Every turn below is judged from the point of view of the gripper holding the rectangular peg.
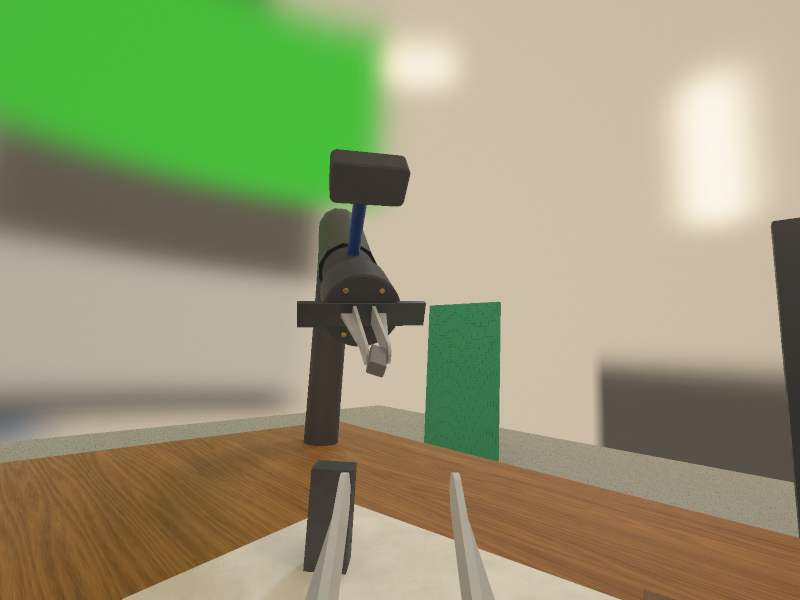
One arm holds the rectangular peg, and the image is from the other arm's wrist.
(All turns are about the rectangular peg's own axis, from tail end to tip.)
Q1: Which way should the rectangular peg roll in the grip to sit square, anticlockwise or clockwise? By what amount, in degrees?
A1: Clockwise, 17.0°

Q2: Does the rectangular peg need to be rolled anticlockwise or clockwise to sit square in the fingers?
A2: Clockwise
